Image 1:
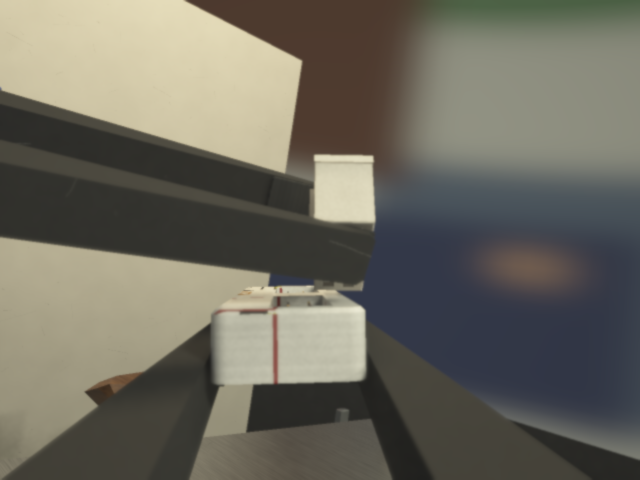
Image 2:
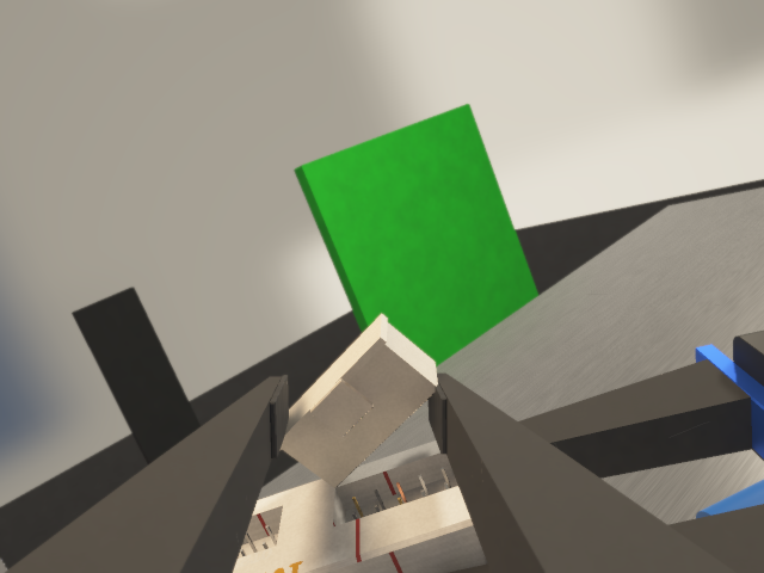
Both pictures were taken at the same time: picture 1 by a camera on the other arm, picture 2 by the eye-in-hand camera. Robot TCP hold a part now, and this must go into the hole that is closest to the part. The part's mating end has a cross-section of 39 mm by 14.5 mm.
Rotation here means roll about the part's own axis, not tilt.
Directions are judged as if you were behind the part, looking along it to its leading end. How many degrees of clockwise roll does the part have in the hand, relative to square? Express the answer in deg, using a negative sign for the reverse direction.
5

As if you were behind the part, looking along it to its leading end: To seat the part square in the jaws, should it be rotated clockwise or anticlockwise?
anticlockwise
